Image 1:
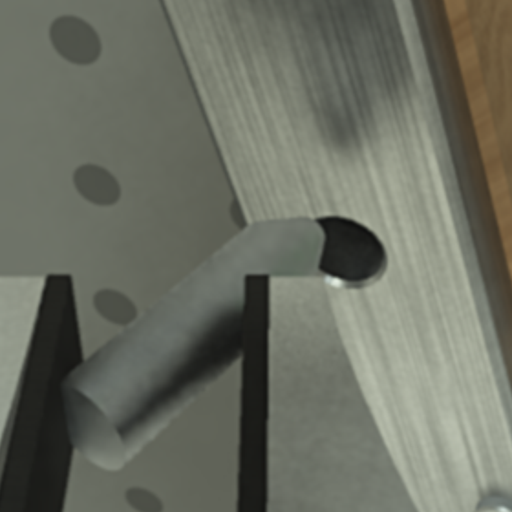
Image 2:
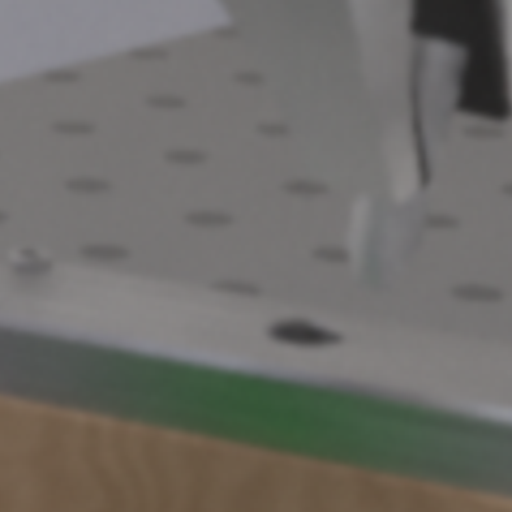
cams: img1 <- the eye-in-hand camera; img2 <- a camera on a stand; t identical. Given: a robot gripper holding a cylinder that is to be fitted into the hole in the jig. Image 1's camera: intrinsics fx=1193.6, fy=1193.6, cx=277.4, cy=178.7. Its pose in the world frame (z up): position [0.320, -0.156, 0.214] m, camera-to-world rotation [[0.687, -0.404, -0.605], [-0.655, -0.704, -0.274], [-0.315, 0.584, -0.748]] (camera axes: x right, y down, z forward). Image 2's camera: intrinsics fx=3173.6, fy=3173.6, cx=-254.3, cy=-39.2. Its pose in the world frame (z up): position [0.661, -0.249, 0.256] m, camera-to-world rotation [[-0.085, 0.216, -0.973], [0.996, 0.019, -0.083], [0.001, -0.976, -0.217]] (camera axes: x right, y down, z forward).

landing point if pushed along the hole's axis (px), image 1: (330, 188)
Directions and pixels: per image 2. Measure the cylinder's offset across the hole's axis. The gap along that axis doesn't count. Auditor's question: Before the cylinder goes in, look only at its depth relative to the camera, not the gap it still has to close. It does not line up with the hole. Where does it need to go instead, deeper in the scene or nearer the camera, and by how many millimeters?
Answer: Deeper in the scene, 5 mm
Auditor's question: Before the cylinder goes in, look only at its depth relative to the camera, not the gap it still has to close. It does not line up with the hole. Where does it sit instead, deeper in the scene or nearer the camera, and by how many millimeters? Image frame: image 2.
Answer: Nearer the camera, 5 mm
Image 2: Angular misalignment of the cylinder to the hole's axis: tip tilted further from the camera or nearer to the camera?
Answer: nearer
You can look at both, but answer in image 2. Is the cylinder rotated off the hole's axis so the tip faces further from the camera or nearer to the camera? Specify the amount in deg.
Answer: 15° nearer
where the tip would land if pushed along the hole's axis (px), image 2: (367, 347)
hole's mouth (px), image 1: (342, 253)
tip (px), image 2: (370, 291)
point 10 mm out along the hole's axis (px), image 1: (318, 307)
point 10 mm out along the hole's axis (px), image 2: (308, 264)
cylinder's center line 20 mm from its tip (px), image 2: (405, 149)
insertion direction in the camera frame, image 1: [0.31, -0.58, 0.75]
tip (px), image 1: (310, 231)
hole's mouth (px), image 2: (305, 332)
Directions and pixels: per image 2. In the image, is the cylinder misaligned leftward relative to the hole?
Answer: No
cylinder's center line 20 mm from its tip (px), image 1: (193, 333)
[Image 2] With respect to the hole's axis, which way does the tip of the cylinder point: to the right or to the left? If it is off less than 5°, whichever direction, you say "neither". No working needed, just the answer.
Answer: left
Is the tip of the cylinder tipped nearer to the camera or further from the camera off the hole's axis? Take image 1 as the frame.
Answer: nearer
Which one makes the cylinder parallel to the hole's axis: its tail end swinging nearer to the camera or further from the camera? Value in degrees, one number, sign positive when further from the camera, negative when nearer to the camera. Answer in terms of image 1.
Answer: -6
